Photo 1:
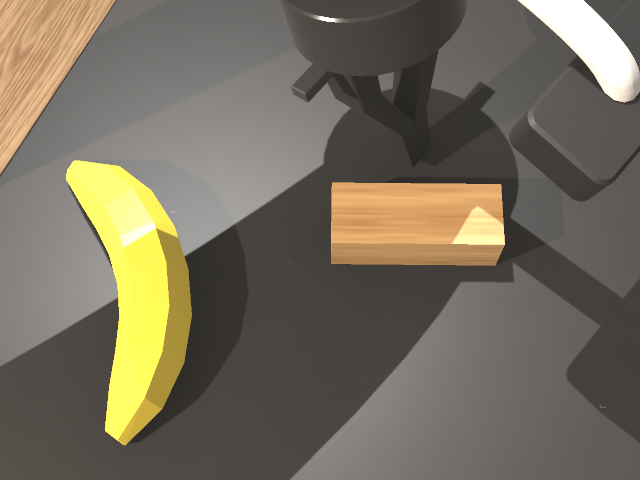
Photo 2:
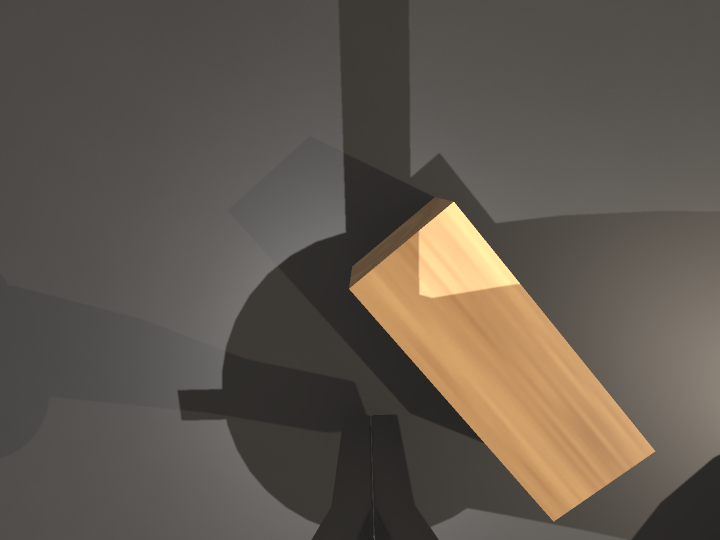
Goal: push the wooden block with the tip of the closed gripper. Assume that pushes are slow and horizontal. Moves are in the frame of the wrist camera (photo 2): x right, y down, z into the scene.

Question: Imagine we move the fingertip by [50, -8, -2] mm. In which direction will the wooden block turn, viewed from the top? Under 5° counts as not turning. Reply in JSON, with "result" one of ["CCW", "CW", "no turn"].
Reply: {"result": "CCW"}

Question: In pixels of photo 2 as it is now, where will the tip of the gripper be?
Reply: [545, 408]

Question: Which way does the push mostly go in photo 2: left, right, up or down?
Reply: right

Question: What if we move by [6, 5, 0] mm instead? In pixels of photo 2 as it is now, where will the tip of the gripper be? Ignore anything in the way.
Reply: [392, 450]

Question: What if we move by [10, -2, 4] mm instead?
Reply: [404, 423]

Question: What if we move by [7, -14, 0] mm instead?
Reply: [395, 385]

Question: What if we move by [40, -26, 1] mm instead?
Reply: [505, 345]

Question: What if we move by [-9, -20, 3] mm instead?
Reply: [341, 365]
